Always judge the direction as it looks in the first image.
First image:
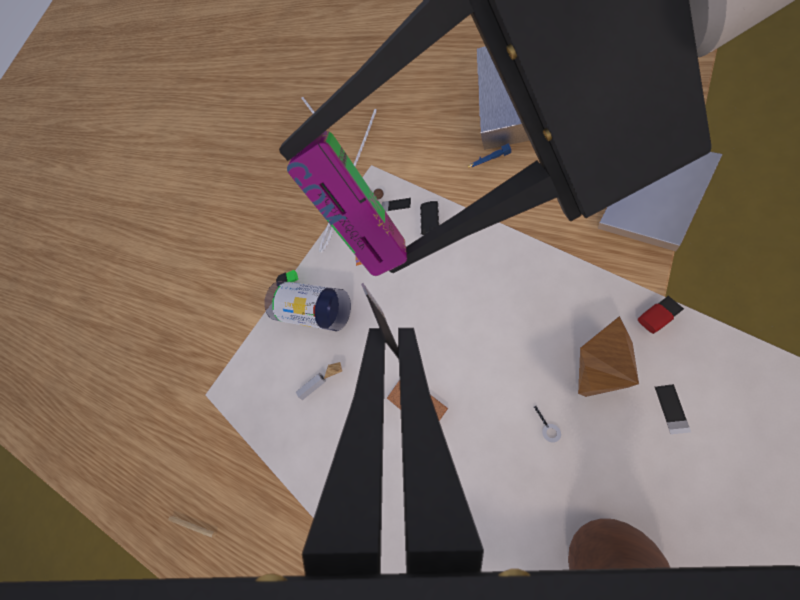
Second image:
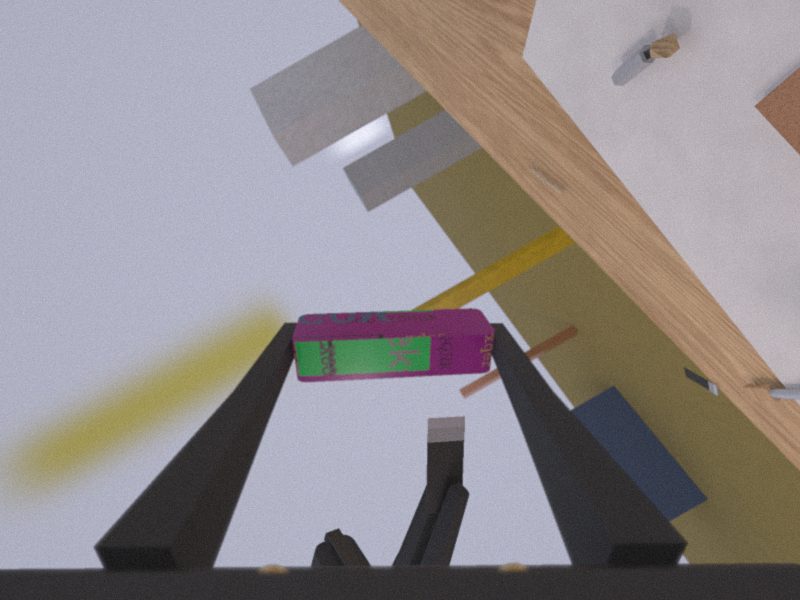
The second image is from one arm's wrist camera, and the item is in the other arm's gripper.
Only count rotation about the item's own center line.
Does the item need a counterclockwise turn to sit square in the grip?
No
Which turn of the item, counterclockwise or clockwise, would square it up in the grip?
Clockwise
